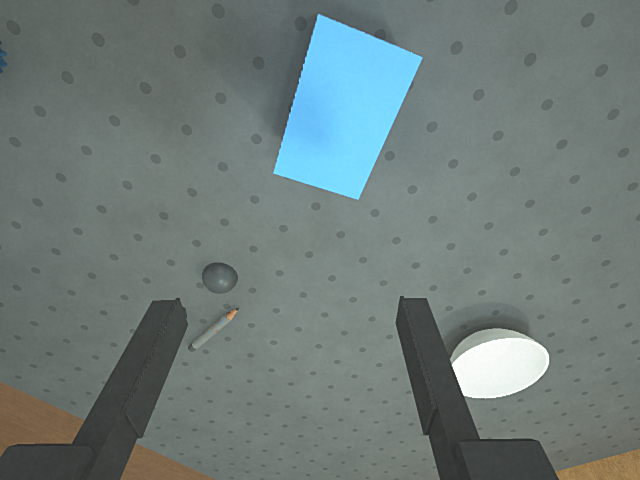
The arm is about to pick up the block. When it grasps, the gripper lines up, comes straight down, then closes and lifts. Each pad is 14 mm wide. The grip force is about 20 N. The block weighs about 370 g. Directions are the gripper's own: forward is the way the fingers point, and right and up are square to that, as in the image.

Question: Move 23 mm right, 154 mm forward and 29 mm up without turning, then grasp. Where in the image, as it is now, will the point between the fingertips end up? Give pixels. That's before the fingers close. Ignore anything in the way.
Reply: (337, 113)

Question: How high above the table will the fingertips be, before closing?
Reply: 46 mm

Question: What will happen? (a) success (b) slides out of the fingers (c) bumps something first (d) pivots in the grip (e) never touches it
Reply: a
